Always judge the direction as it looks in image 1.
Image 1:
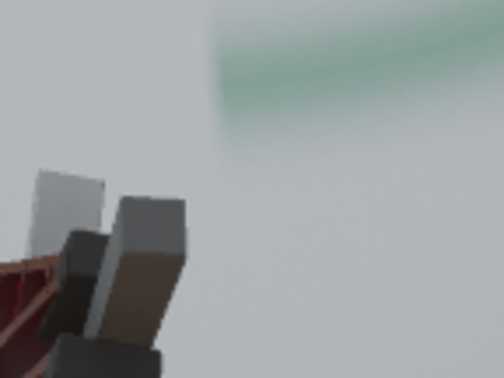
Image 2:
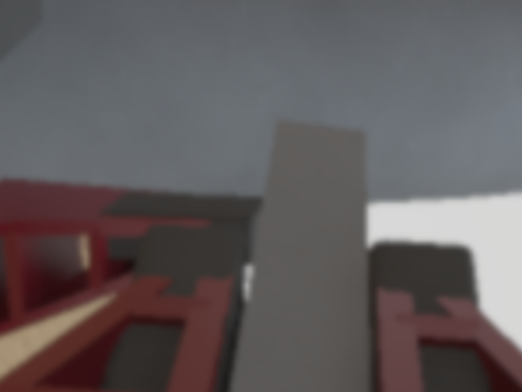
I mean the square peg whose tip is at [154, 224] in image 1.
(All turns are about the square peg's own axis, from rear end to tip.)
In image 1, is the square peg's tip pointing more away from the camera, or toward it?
Toward
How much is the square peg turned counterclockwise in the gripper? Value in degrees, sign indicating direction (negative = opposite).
4
